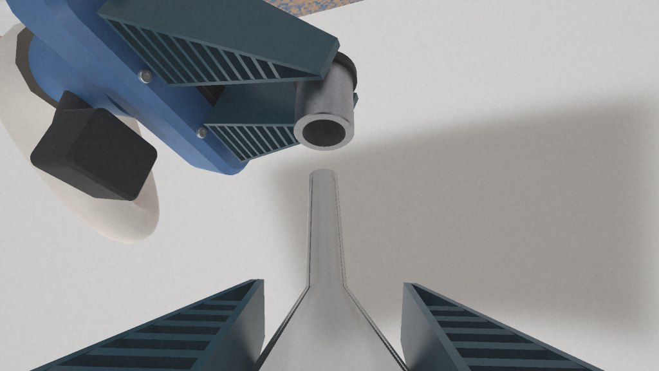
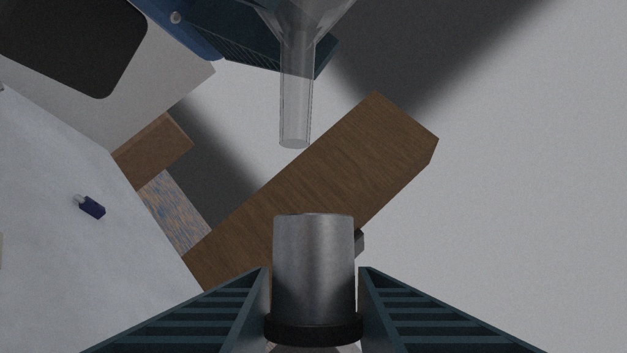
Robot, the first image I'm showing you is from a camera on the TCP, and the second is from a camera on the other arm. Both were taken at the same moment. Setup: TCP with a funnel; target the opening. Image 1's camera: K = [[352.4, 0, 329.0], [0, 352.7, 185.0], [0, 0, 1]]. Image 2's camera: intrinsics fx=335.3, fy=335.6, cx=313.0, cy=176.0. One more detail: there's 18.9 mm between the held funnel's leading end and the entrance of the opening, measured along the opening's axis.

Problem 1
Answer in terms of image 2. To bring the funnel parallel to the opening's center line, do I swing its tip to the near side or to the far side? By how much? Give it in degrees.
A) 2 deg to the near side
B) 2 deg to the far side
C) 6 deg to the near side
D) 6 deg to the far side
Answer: B

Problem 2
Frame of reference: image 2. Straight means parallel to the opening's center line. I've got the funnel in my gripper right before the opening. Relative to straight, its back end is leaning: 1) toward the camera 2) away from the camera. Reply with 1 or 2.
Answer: 2

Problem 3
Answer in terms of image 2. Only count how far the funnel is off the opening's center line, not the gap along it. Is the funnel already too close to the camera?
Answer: No

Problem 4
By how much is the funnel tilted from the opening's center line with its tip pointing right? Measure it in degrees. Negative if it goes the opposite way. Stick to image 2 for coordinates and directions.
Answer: -1

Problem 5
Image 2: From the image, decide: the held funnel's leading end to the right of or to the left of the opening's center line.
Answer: left

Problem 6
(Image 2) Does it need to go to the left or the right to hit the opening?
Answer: right
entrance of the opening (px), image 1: (324, 133)
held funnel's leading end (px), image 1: (323, 176)
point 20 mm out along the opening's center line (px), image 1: (322, 189)
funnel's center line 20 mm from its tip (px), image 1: (325, 245)
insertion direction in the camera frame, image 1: [0.01, -0.87, 0.50]
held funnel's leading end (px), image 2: (294, 144)
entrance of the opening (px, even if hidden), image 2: (313, 217)
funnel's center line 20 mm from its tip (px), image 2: (297, 74)
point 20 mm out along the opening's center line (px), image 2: (313, 137)
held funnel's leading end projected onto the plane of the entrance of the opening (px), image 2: (293, 217)
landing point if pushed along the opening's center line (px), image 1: (324, 123)

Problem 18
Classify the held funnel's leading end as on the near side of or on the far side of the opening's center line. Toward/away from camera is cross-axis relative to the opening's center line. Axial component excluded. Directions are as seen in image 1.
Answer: near side
